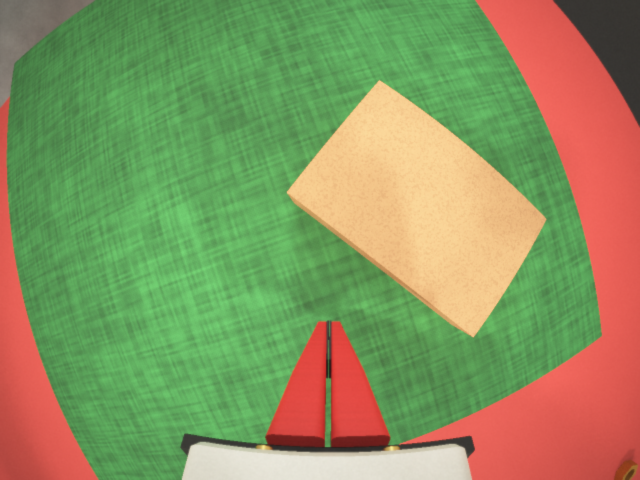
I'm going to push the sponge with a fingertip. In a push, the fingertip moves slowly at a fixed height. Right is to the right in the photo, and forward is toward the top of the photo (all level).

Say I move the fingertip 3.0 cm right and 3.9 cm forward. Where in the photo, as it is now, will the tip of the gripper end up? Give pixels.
(402, 237)

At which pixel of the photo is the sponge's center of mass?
(422, 209)

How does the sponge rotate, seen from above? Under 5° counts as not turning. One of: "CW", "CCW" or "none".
none

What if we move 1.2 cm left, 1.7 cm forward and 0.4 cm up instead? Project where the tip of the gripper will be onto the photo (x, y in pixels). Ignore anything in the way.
(299, 291)

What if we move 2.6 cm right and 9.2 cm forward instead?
(386, 115)

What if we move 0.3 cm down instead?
(329, 329)
